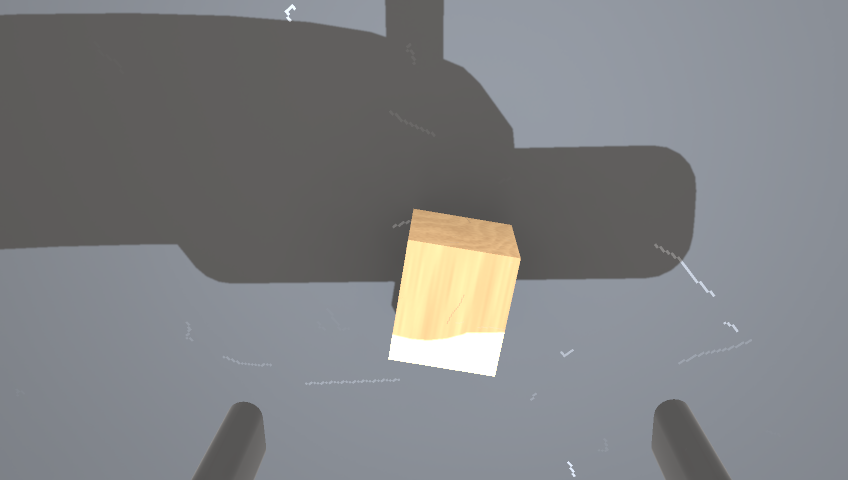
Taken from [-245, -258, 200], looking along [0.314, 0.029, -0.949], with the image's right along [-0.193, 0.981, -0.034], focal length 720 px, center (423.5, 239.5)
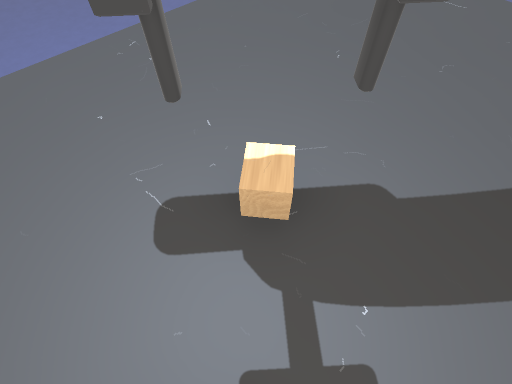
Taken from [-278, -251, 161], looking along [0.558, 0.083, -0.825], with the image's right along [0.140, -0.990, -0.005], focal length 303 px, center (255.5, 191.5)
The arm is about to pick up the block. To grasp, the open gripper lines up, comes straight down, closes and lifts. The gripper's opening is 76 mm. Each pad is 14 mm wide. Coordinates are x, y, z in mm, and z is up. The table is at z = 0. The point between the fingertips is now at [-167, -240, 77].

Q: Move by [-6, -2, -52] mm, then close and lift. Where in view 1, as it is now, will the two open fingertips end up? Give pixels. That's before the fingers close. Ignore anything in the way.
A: [308, 297] and [598, 294]

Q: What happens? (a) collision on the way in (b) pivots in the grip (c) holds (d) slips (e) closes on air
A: c
